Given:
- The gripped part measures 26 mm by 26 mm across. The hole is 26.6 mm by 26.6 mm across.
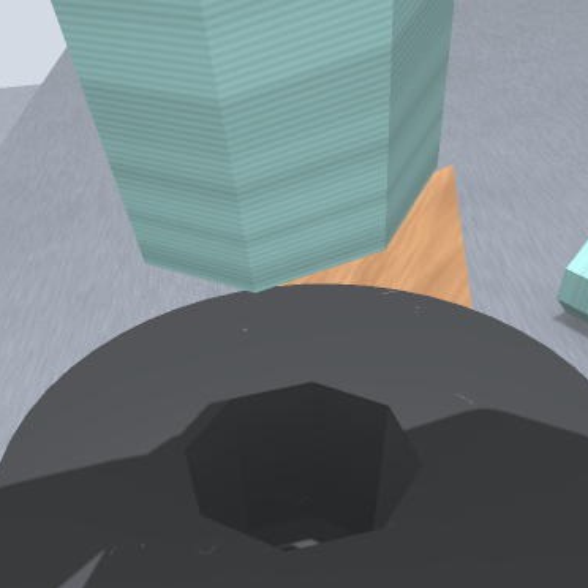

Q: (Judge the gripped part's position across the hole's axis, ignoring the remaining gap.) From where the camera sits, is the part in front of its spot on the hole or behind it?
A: behind
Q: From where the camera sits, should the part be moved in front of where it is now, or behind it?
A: in front
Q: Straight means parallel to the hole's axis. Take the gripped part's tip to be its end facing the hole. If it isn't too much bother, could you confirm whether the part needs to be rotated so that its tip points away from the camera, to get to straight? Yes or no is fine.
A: No
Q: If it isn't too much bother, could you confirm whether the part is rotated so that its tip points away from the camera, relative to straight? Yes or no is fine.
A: Yes
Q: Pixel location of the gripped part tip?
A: (272, 179)
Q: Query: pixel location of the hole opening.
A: (300, 457)
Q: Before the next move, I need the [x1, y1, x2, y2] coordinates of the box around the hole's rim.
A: [186, 384, 417, 547]
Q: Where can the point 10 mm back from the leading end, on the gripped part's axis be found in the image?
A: (255, 46)
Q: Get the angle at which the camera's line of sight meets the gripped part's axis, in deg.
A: 58
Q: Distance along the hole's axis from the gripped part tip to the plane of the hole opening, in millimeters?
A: 28.4 mm
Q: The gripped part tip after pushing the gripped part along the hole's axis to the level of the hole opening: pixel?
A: (283, 427)
